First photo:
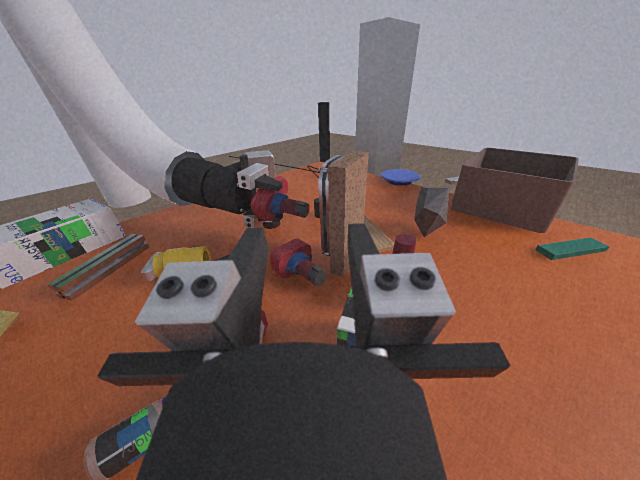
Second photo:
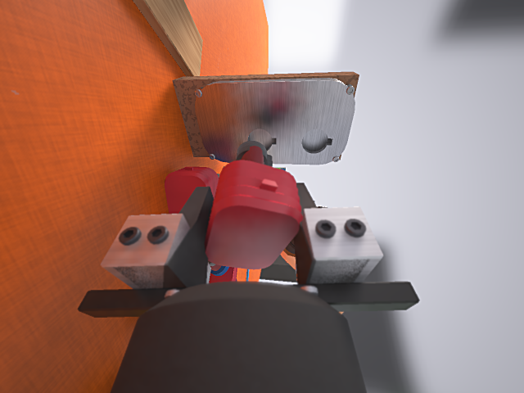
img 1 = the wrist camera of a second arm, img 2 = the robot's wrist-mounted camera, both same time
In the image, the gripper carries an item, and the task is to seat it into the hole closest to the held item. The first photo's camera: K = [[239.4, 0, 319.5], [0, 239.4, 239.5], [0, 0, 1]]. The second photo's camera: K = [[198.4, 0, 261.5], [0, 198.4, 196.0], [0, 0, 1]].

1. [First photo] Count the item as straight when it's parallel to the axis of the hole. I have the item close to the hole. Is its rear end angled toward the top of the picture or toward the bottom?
Top
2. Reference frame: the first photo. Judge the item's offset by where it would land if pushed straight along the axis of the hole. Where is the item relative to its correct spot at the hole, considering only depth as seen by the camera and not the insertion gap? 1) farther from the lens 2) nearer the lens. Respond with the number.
1
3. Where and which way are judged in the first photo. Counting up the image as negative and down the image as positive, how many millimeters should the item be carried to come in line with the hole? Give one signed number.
+2.3 mm
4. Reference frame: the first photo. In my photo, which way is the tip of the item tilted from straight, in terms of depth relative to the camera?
Away from the camera
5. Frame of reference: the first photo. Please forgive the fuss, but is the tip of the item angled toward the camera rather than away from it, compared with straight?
No
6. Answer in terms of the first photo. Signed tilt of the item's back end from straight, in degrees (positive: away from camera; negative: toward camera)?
-10.3°
